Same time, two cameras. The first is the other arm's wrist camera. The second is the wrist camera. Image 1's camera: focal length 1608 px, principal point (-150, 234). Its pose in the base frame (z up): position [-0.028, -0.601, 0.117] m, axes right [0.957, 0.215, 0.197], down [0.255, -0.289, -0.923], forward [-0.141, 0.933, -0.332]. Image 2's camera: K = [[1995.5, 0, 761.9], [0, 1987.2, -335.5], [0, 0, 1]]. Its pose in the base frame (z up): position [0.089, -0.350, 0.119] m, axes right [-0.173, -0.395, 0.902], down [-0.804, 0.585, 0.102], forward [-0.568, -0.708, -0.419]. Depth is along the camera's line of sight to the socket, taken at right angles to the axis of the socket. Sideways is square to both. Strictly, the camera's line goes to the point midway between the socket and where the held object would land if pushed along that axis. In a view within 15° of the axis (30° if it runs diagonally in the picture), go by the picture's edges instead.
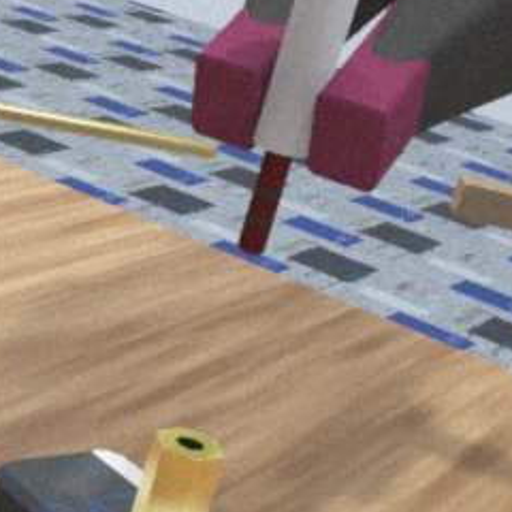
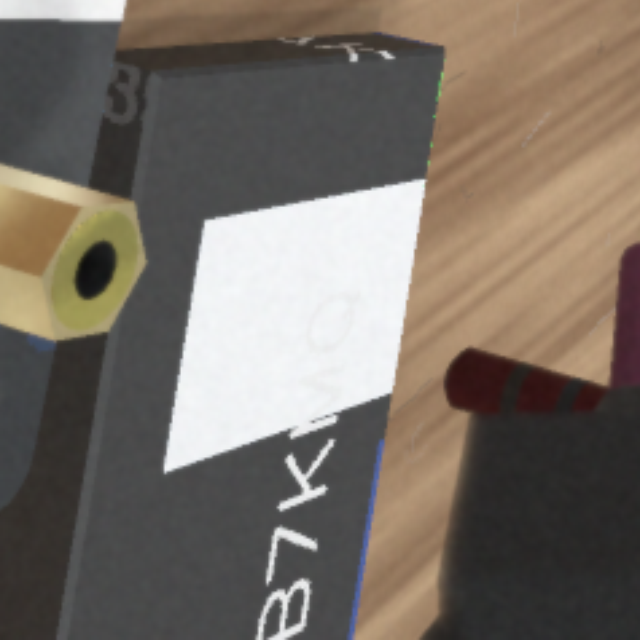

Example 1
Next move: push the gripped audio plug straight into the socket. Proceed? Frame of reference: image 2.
Yes. It's lined up and straight, so push it straight in.
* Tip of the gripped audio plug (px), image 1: (249, 251)
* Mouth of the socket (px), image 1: (190, 443)
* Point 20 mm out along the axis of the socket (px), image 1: (231, 306)
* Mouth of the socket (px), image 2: (95, 269)
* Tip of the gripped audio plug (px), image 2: (455, 375)
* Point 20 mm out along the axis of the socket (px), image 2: (348, 345)
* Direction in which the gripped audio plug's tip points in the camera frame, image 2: [-0.90, -0.10, 0.42]
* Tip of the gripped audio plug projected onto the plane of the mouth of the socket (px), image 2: (95, 267)
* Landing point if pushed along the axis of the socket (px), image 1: (191, 444)
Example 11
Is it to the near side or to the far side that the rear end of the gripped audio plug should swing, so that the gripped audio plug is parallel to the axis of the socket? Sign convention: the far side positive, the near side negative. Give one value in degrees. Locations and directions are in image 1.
0
